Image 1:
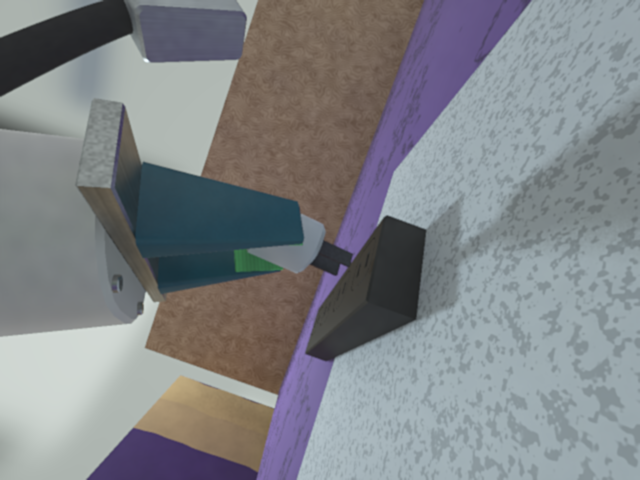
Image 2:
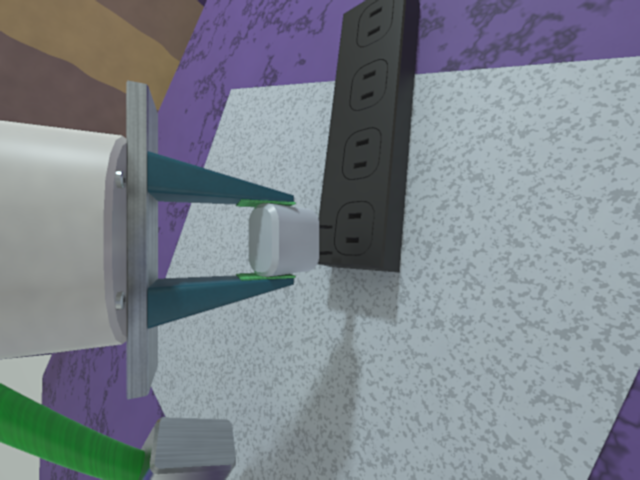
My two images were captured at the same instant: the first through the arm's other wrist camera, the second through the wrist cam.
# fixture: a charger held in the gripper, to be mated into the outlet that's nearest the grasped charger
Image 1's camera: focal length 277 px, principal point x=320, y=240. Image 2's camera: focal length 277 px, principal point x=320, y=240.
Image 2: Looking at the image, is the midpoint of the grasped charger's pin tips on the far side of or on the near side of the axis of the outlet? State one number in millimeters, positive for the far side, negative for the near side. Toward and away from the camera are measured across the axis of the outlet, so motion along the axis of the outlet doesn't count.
5.3
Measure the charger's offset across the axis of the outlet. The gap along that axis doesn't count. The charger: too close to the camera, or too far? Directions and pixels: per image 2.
Too far
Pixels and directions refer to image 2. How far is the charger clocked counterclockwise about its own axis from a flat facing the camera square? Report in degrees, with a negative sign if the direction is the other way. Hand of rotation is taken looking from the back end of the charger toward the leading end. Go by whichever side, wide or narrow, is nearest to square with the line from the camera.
0
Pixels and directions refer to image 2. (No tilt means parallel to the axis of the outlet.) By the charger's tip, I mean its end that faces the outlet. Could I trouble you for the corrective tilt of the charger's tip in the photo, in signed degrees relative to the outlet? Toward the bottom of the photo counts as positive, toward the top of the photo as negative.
+11°
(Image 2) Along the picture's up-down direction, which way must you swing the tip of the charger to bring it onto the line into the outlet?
Downward
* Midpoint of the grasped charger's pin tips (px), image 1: x=344, y=265
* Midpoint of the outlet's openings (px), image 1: x=362, y=264
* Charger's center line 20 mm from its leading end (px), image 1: x=303, y=247
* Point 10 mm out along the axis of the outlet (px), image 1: x=343, y=257
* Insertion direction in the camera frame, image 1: [0.94, 0.34, 0.02]
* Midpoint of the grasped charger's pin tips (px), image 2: x=327, y=239
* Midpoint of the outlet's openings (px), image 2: x=353, y=228
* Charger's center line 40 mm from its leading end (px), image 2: x=264, y=239
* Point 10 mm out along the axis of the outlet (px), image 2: x=342, y=223
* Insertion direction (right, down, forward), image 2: [0.62, 0.19, 0.76]
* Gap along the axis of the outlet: 9.7 mm
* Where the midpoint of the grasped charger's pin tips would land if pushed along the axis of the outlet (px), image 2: x=338, y=243
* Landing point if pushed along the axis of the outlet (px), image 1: x=365, y=273
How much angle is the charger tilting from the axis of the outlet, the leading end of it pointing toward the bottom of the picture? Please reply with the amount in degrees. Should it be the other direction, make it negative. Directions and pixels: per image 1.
4
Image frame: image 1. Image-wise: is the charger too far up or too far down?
Too far down
